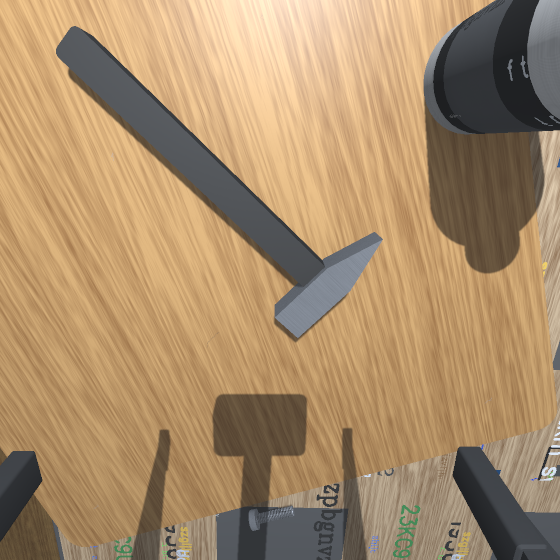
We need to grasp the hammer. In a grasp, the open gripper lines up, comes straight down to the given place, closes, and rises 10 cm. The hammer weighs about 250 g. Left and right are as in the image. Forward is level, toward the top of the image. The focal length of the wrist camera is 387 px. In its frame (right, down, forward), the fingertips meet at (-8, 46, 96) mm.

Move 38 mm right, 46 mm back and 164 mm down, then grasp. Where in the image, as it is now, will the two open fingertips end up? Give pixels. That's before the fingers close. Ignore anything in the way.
(246, 329) and (395, 328)

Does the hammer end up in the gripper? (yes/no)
no

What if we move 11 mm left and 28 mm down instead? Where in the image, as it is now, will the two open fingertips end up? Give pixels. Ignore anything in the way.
(56, 396) and (382, 393)

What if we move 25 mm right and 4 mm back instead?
(143, 475) and (549, 471)
